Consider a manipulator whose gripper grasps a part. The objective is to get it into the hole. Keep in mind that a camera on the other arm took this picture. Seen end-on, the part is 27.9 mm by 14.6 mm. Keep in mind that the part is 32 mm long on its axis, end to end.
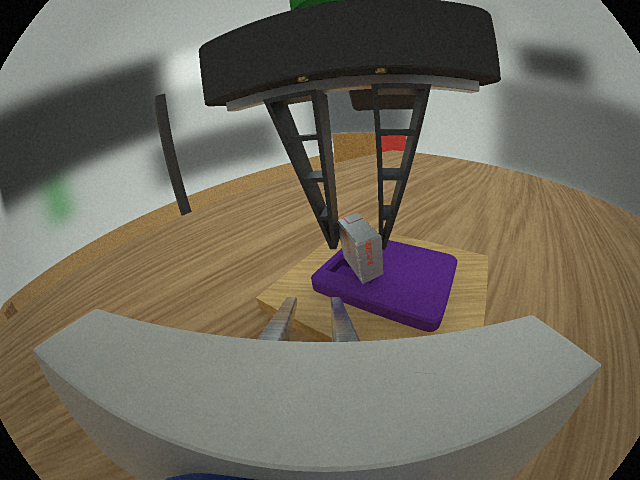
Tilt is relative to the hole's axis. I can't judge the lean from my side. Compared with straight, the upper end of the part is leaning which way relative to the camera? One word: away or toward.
toward

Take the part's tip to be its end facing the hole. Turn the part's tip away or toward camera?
toward

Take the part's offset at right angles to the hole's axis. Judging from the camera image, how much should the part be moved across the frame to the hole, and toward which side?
6 mm toward the left

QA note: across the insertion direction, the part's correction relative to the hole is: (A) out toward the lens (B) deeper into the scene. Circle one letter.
B

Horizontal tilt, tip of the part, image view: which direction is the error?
Right

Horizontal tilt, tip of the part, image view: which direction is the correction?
Left

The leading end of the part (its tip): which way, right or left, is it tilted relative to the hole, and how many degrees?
Right, 5°

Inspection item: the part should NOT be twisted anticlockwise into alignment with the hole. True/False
False

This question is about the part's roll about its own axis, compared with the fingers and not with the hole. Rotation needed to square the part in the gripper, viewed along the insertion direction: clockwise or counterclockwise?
Clockwise

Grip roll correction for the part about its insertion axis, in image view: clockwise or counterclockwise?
clockwise
